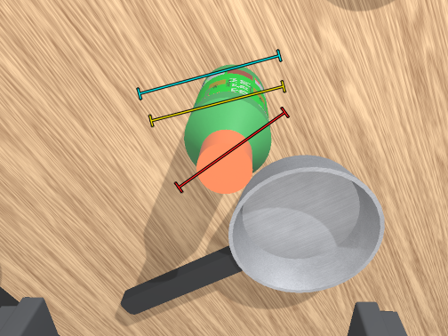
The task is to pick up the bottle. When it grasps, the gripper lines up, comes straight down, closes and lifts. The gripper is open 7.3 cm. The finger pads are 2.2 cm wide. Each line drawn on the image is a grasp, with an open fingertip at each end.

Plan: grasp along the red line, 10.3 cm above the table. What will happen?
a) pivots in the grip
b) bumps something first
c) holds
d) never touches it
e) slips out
c
